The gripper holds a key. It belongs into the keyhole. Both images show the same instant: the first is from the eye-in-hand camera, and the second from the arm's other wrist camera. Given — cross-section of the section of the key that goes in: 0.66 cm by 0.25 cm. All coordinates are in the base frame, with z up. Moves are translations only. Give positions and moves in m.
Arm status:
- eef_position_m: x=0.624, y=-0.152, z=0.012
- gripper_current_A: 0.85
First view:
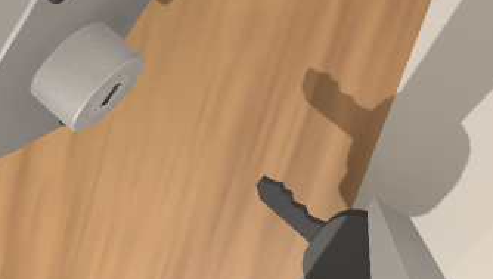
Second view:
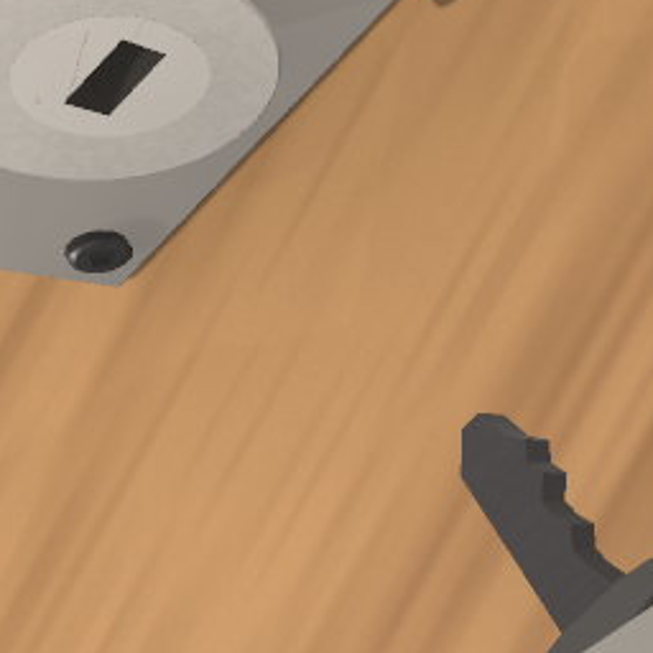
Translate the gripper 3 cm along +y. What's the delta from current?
x=0.000, y=0.030, z=0.000
